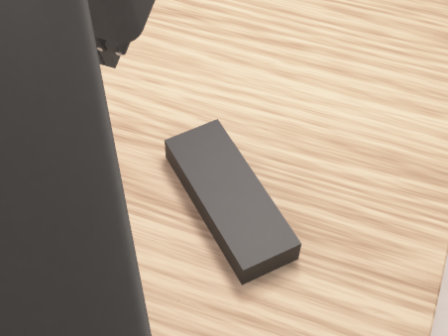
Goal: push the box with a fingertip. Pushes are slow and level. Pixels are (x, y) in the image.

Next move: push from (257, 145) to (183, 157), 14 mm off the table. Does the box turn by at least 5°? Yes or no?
Yes
